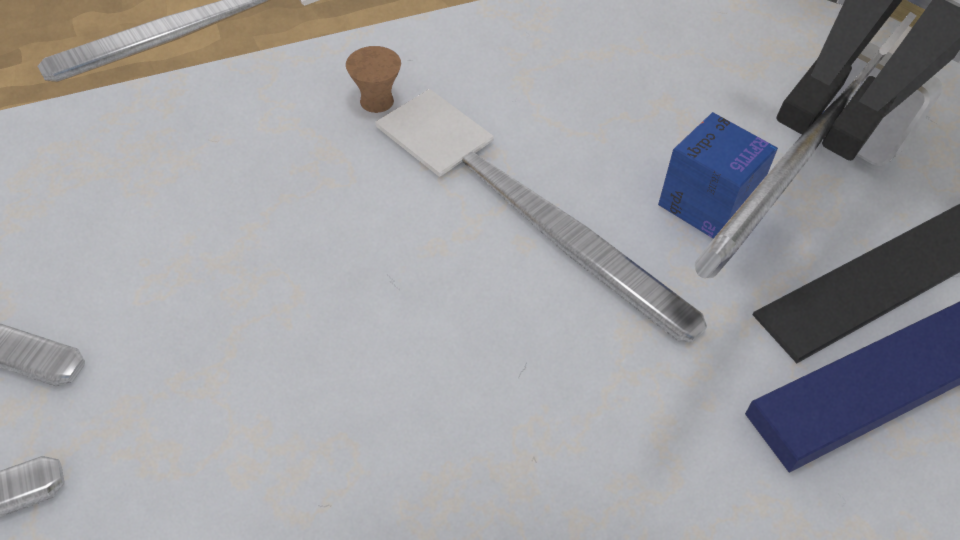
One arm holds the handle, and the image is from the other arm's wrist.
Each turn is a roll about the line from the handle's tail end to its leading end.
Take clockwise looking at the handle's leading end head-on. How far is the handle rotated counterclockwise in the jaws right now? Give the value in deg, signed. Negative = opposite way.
-8
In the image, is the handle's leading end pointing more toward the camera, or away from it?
toward
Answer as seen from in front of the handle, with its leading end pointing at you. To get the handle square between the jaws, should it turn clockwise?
no
